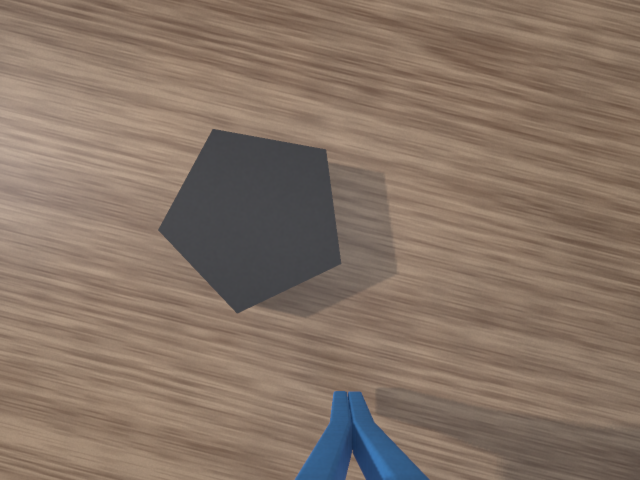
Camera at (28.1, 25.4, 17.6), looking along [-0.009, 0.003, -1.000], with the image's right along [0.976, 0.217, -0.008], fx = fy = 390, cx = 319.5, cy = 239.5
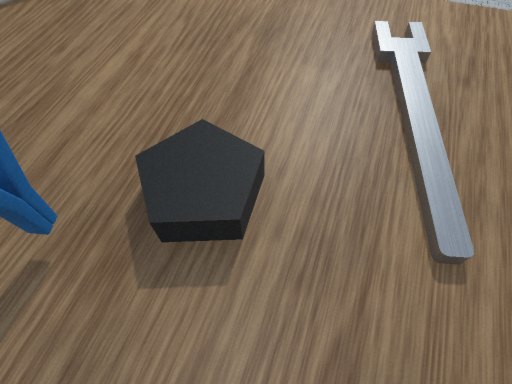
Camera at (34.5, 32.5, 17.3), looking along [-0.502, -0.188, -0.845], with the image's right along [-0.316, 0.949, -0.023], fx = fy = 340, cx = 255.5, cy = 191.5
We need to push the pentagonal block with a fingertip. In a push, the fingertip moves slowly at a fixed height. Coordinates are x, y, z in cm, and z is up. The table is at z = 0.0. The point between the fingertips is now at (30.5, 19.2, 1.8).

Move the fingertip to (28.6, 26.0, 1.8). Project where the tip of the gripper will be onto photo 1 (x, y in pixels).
(339, 230)

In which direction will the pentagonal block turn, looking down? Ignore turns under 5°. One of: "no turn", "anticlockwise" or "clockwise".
anticlockwise

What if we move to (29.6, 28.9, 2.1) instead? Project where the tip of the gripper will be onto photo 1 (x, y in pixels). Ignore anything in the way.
(379, 165)

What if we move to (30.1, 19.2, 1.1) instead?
(337, 396)

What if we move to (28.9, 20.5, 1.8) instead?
(317, 364)

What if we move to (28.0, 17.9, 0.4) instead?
(284, 408)

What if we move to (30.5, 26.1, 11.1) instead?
(475, 231)
